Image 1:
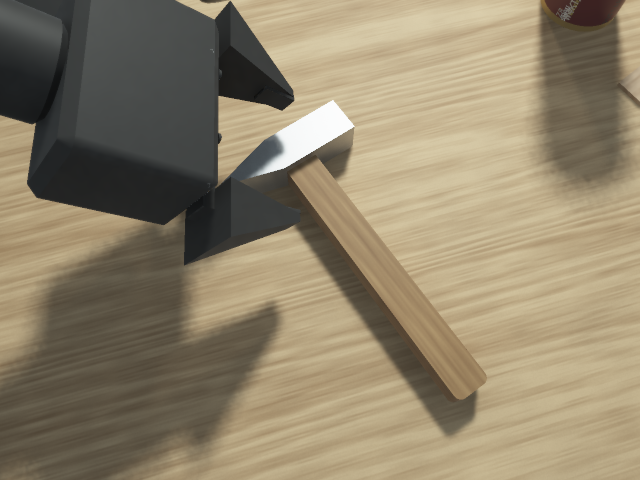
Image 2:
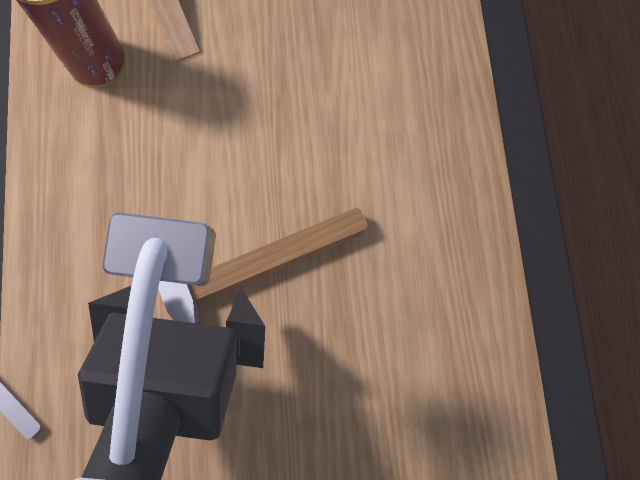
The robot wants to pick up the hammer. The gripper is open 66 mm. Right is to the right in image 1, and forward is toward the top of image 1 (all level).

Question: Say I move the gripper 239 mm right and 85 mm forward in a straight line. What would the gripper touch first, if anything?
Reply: The can
